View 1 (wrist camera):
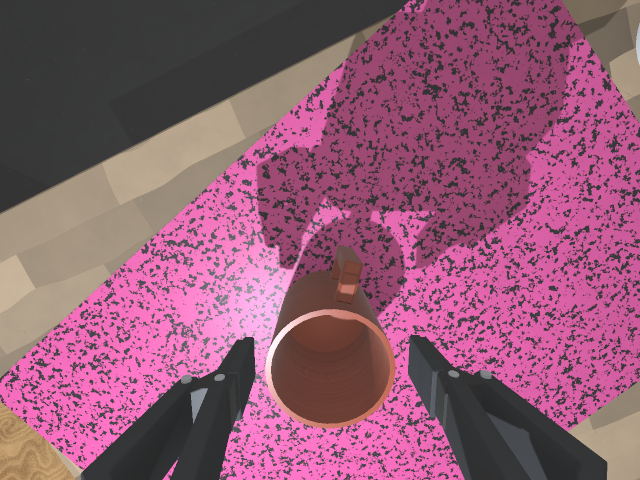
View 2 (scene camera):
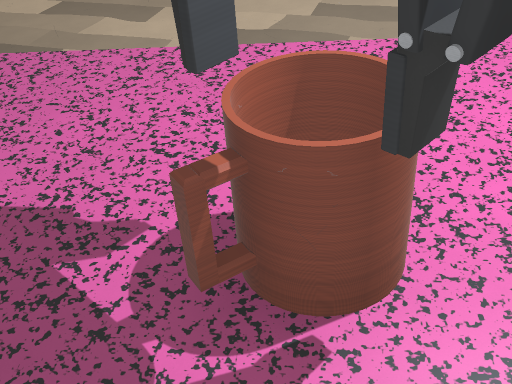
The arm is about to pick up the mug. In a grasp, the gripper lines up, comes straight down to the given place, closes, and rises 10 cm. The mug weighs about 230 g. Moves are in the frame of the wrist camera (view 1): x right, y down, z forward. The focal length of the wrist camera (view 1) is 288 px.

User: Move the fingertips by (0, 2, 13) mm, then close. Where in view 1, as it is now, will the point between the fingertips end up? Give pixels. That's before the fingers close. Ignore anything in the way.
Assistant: (331, 350)

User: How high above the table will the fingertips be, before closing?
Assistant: 80 mm

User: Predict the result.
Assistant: It's held firmly, and lifts cleanly.
